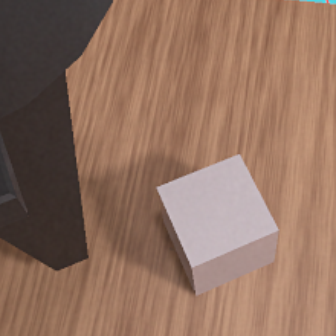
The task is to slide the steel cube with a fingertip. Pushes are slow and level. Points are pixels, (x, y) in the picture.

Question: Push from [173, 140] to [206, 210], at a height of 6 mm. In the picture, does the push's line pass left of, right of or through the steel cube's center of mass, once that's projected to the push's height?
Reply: Through it

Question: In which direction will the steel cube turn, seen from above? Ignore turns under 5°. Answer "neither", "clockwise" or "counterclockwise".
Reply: neither
